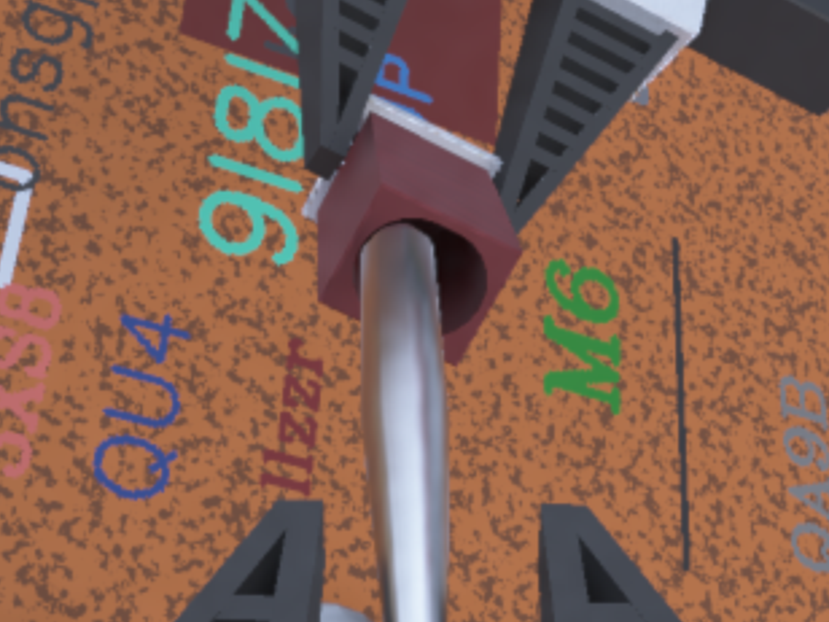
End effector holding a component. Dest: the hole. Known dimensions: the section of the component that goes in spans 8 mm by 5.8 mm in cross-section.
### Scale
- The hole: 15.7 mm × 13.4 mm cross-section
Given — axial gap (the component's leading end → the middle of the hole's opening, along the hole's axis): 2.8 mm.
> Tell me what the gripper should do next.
Tilt the component's tail end 3 degrees right and 9 degrees closer to the camera, pivoting on its leading end. Roll it 44 degrees clockwise, as seen from its tail end. Move the component 6.1 mm farther from the camera. Then slide it straight in.

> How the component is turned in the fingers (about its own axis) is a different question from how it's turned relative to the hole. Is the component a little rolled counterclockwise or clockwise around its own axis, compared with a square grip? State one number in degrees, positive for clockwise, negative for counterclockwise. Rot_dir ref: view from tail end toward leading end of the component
-15
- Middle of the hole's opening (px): (420,278)
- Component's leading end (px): (396,238)
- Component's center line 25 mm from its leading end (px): (402,359)
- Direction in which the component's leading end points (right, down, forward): [0.01, -0.46, 0.89]
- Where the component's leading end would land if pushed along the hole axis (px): (394,231)
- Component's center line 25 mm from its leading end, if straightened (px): (410,320)
